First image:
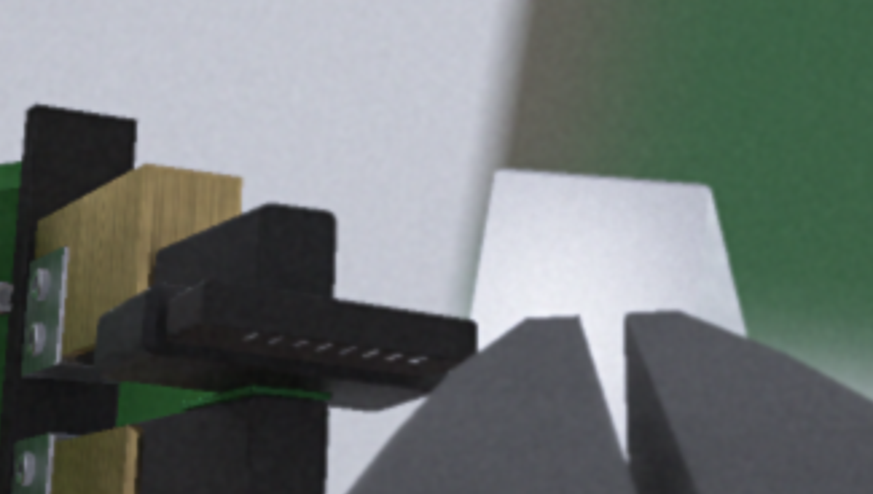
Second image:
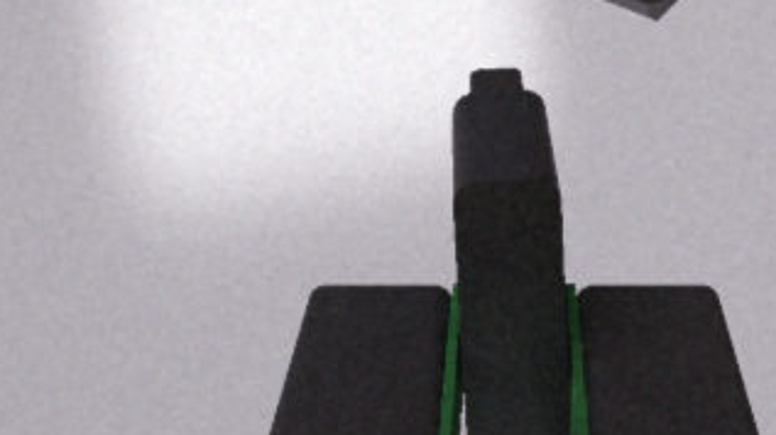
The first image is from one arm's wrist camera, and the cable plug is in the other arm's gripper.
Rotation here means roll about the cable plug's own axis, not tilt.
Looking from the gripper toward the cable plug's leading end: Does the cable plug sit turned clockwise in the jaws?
no
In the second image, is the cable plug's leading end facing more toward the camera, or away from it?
away
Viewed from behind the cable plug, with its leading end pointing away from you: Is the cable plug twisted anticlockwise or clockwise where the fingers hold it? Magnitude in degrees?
anticlockwise, 2.6°
